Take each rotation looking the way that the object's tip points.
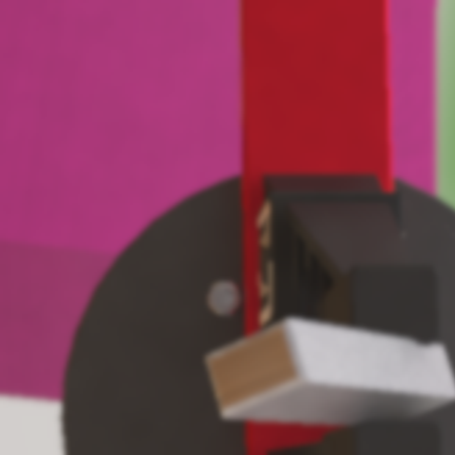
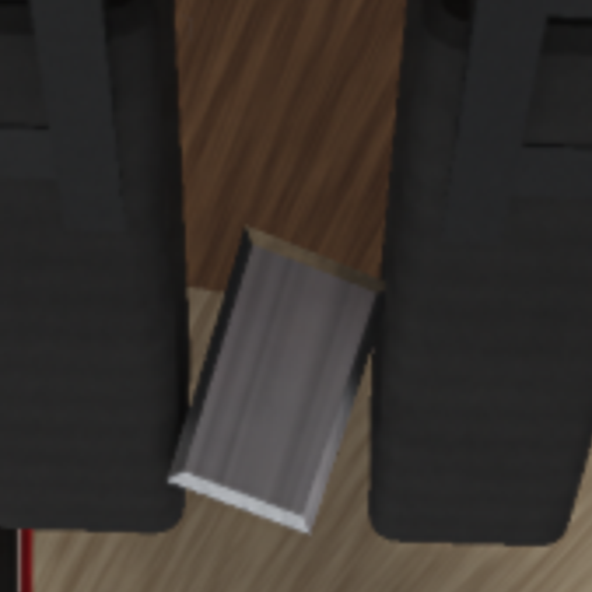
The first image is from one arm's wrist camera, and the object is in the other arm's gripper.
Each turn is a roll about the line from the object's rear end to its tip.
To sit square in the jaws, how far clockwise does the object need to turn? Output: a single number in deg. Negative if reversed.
-18
